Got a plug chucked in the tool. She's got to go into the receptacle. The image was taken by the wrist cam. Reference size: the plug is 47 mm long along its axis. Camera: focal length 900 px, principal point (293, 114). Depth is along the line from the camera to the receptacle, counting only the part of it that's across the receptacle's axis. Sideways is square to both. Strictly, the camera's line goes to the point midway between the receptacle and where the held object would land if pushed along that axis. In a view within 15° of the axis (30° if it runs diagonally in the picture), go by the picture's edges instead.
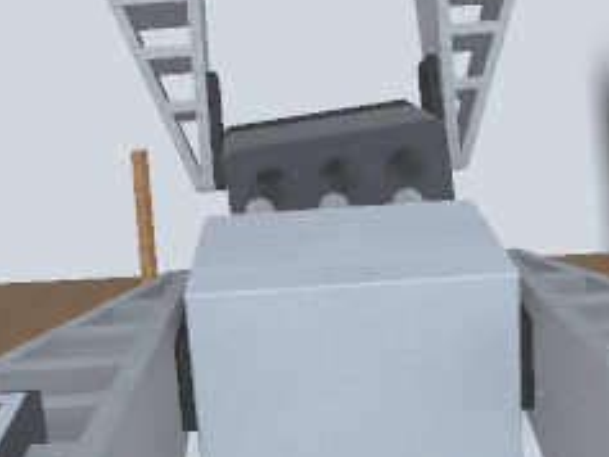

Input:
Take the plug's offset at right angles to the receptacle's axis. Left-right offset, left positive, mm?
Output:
4 mm
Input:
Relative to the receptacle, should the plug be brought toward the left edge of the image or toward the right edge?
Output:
It should be brought toward the right edge.
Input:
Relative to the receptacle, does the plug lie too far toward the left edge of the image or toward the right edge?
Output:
It lies too far toward the left edge.
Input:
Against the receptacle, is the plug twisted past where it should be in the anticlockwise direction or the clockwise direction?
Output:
clockwise
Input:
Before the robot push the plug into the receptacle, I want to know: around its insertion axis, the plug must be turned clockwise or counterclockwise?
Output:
Counterclockwise
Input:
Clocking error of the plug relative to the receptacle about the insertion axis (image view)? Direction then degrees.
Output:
CW 4 deg
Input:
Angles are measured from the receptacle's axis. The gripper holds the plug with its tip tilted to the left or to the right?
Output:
The tip is tilted to the right.
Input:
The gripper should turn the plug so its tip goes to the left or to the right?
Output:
So the tip goes to the left.
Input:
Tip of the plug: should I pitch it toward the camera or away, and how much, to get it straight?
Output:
Away, 3°
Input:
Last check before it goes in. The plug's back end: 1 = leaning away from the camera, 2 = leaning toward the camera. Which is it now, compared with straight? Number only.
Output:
1
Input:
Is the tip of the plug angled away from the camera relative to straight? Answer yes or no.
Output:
no
